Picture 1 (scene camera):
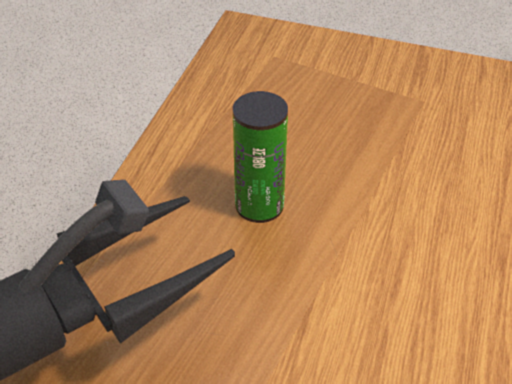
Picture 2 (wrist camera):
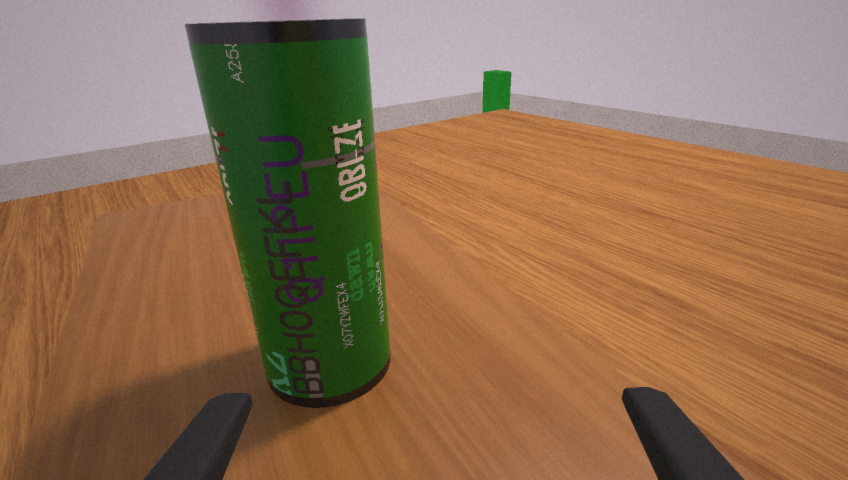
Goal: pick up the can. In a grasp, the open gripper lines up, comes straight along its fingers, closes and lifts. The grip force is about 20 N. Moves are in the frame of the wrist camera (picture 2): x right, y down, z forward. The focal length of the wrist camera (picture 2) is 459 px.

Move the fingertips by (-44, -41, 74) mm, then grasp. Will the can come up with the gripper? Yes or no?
Yes

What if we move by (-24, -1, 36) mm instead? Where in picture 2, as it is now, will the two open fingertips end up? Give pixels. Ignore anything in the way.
(215, 349) and (479, 344)

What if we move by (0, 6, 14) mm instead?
(274, 403) and (595, 399)

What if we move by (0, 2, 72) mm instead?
(328, 333) and (534, 330)
